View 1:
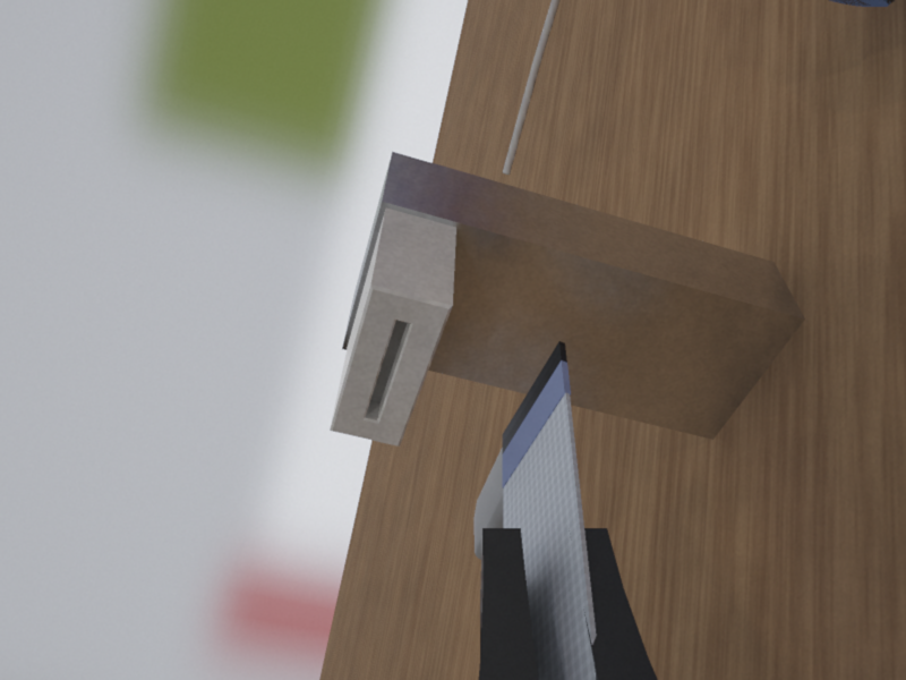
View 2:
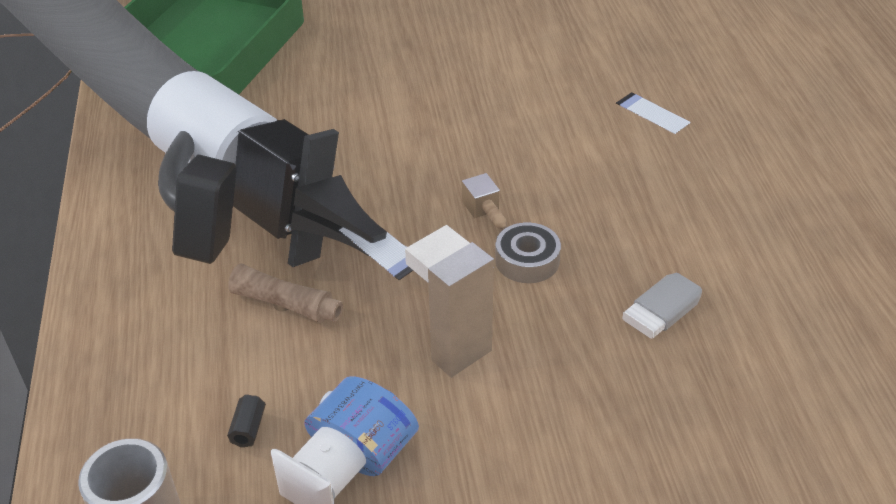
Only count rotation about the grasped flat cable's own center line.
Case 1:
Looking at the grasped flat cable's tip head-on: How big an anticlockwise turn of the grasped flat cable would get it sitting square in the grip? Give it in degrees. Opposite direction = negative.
-21

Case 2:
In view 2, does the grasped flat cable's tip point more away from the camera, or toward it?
Toward

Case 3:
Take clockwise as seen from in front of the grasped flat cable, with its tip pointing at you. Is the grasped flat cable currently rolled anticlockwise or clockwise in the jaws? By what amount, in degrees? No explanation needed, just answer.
Anticlockwise, 21°

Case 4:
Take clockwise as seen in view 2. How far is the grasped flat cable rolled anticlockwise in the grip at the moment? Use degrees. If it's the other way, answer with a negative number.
21
